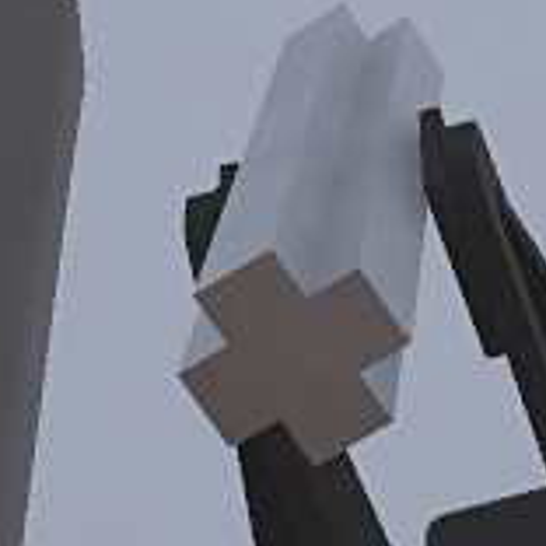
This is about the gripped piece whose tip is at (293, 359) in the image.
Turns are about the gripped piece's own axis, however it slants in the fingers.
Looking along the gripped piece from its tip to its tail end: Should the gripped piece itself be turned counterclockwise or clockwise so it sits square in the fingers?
Clockwise
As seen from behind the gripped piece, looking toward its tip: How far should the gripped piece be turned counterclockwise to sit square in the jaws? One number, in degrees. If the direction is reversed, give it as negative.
16
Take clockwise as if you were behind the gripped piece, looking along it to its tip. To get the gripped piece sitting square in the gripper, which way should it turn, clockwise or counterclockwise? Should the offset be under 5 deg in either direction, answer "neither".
Counterclockwise
